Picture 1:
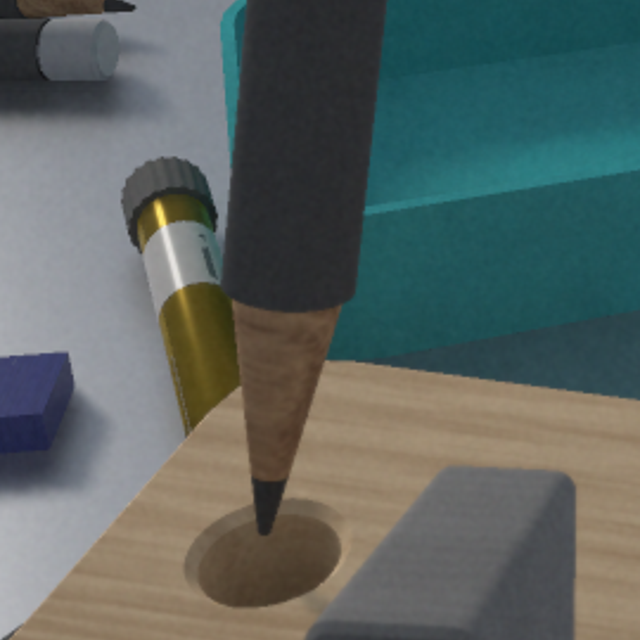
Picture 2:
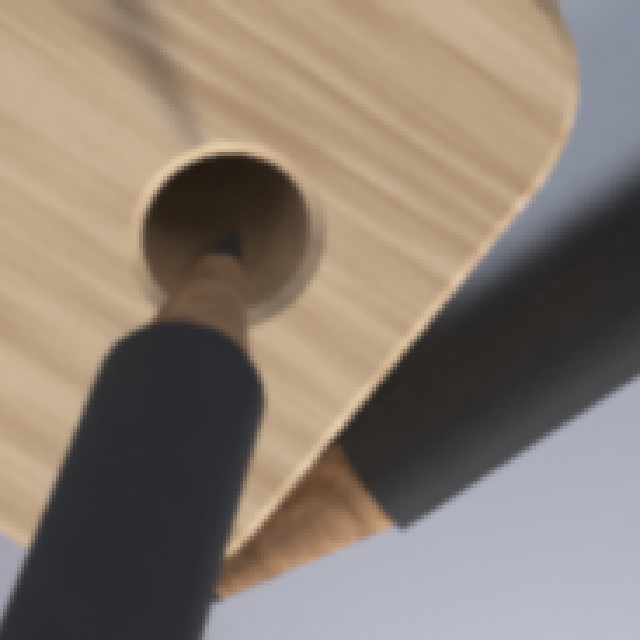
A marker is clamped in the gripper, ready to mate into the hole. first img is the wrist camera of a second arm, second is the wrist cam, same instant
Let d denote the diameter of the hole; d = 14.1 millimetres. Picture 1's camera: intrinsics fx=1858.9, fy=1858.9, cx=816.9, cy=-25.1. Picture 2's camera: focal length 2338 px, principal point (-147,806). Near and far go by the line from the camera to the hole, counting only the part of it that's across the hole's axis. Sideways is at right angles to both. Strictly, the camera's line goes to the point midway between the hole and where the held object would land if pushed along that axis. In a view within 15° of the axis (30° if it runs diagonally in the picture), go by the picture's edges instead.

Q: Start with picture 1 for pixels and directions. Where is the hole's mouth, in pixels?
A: (268,551)
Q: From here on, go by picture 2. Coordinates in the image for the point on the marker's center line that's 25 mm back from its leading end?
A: (182,388)
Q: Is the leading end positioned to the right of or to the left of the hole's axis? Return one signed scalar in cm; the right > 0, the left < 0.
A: 0.05
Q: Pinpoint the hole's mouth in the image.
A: (226,239)
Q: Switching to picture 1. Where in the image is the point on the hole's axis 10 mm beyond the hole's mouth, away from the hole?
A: (255,470)
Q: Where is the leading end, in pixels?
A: (264,532)
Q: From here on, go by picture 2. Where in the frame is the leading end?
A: (232,238)
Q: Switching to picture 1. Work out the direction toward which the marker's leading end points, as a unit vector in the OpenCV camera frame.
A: [-0.15, 0.97, 0.20]
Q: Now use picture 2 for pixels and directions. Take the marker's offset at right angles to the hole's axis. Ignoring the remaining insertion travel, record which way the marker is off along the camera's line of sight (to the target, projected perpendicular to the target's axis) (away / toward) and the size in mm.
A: Toward, 1.1 mm
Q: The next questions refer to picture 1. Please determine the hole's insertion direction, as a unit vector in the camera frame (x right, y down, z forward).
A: [0.01, 0.92, 0.39]
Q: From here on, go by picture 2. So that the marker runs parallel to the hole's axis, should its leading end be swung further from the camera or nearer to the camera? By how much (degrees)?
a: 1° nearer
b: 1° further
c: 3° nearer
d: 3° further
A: d
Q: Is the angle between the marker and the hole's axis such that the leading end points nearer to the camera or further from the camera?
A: nearer
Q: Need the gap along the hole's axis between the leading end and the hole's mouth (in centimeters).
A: 0.34 cm
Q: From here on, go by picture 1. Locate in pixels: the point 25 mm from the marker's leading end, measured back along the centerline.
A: (287,299)
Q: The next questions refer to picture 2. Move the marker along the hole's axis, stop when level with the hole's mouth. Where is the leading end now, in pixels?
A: (228,224)
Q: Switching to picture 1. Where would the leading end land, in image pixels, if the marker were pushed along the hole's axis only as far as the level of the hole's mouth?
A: (268,559)
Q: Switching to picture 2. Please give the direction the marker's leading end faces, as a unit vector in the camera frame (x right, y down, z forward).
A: [0.27, -0.63, 0.73]
